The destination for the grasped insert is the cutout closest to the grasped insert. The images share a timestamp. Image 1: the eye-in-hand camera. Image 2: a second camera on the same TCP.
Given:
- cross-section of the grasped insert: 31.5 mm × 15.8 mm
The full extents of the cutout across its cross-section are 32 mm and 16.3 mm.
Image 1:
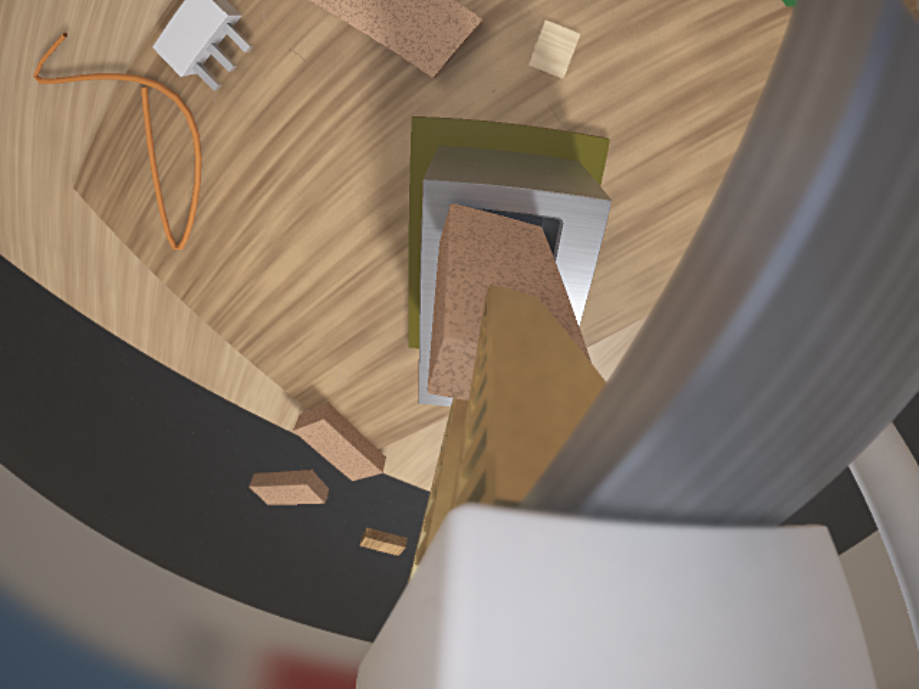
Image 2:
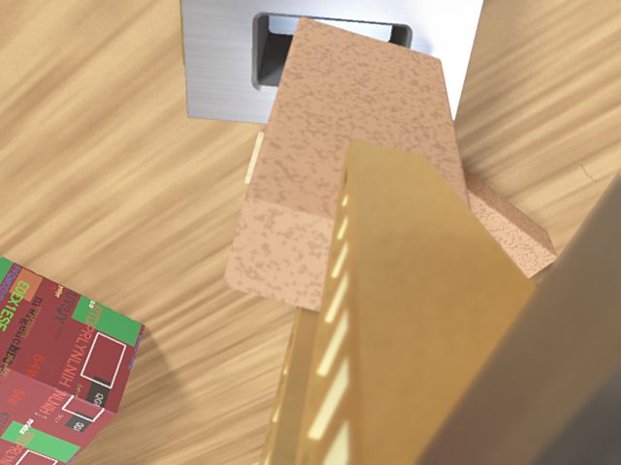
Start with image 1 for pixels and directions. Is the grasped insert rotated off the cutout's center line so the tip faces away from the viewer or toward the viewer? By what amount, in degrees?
2° toward

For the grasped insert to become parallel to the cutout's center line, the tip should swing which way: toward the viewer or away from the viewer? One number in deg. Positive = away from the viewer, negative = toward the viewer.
2

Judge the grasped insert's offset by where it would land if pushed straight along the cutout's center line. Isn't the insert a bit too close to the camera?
Yes

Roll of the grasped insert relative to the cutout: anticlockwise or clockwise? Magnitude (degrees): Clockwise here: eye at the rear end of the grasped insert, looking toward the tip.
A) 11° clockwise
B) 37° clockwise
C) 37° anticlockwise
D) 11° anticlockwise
A

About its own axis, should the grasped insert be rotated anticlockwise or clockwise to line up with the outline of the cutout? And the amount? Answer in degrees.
11° anticlockwise

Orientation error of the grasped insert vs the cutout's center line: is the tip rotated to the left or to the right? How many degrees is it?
2° left

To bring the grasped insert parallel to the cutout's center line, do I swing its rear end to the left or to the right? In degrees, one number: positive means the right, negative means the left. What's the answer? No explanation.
-2
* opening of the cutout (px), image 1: (510, 237)
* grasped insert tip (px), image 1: (490, 235)
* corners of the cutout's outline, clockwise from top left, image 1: (465, 210), (561, 220), (552, 263), (461, 254)
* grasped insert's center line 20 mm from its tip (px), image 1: (495, 265)
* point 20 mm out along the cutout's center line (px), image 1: (514, 264)
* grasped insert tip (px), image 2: (360, 71)
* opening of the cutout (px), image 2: (329, 59)
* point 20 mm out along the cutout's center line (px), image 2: (328, 102)
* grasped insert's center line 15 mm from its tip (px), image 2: (358, 102)
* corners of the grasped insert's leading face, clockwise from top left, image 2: (299, 15), (443, 59), (416, 123), (281, 83)
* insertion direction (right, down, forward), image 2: [0.05, -0.62, 0.78]
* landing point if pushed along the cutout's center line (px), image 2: (360, 66)
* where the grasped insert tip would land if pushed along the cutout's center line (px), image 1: (490, 232)

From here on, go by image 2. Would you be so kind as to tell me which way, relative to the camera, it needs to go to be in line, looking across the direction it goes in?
Toward the camera
